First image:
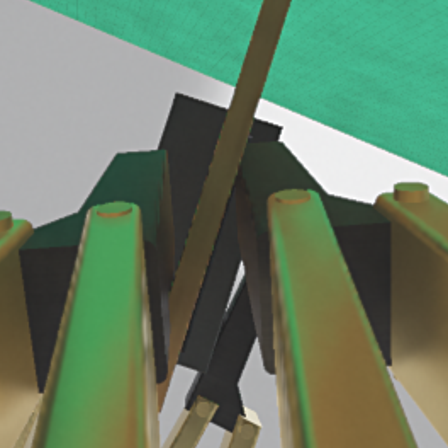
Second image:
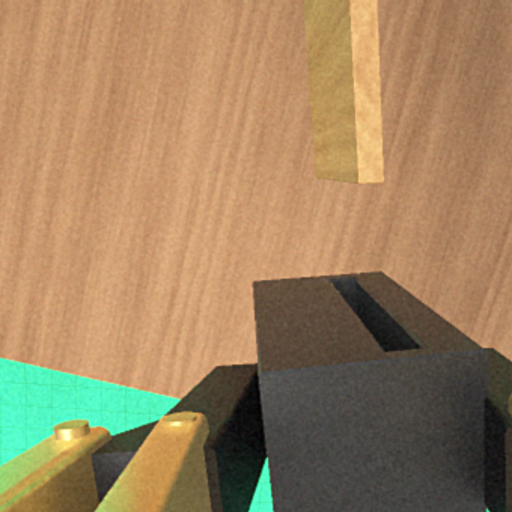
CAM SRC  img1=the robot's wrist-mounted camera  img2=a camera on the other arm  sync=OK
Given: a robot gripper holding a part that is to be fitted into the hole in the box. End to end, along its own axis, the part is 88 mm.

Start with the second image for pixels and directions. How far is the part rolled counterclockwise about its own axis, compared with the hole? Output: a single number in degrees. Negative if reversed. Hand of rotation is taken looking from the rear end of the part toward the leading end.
0
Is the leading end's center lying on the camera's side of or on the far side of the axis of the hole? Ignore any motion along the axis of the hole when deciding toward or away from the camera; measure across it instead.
Far side
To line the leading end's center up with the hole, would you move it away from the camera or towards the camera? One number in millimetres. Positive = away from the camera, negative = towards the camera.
-10
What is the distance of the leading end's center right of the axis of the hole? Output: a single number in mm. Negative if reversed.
-4
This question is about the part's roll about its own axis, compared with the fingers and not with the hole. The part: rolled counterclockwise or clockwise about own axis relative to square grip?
Clockwise
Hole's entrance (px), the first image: [207, 239]
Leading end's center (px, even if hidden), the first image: [210, 204]
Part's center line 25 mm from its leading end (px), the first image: [211, 202]
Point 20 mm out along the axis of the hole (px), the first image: [207, 242]
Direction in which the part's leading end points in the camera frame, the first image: [-0.02, 0.08, 1.00]
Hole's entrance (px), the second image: [367, 305]
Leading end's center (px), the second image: [341, 179]
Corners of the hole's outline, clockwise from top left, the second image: [331, 279], [355, 277], [425, 347], [387, 350]
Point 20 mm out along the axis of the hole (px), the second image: [362, 207]
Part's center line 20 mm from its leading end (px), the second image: [336, 77]
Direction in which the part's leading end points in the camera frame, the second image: [0.04, 0.95, 0.30]
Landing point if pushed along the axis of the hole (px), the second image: [348, 296]
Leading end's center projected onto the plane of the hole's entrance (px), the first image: [210, 205]
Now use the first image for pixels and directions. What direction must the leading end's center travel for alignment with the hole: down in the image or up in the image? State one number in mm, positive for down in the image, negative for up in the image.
10
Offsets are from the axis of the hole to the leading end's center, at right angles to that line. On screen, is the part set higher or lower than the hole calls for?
higher
